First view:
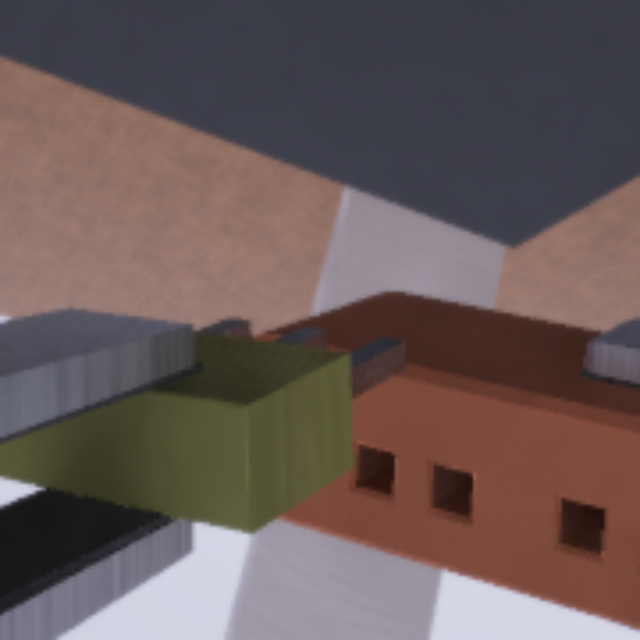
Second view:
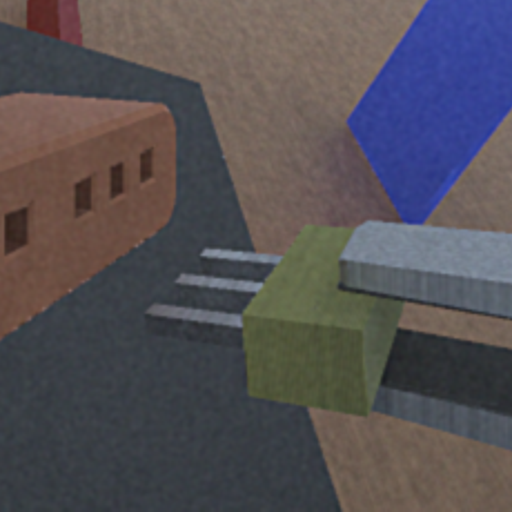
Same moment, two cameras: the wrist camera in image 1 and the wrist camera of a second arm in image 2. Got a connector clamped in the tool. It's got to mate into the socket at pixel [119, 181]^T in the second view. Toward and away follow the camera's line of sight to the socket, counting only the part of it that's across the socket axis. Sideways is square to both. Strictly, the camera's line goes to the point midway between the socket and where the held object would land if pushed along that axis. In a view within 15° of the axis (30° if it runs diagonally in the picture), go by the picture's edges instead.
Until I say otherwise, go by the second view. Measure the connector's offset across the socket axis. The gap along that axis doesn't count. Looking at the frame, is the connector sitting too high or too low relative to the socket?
Too low

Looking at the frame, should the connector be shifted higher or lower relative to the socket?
Higher

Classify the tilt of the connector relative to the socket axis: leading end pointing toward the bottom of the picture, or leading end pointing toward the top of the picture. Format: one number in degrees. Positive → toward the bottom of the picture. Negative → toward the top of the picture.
+3

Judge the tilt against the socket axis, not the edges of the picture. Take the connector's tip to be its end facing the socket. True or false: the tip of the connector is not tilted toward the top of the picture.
True

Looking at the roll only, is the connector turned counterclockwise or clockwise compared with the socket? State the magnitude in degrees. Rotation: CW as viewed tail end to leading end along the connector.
4 degrees counterclockwise

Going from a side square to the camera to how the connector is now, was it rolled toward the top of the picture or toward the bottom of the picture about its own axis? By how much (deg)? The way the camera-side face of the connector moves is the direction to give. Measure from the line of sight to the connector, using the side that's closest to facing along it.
27 degrees down

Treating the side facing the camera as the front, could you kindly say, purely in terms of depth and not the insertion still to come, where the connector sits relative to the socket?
Behind it

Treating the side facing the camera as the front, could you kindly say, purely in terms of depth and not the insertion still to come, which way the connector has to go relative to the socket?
Toward the front
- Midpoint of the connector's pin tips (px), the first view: (314, 342)
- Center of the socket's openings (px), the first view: (373, 471)
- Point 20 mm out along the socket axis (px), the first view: (287, 521)
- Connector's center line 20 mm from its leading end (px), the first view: (216, 388)
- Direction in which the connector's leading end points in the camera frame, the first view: [0.44, -0.10, 0.89]
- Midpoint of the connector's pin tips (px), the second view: (179, 287)
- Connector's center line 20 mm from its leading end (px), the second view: (281, 300)
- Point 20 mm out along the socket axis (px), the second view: (218, 194)
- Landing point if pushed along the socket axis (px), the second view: (130, 278)
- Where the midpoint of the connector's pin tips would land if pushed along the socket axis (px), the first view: (357, 326)

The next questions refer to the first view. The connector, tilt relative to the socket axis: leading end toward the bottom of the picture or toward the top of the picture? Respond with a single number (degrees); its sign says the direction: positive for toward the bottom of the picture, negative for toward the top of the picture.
-3

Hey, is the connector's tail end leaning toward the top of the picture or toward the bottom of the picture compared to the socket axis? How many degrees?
3 degrees down
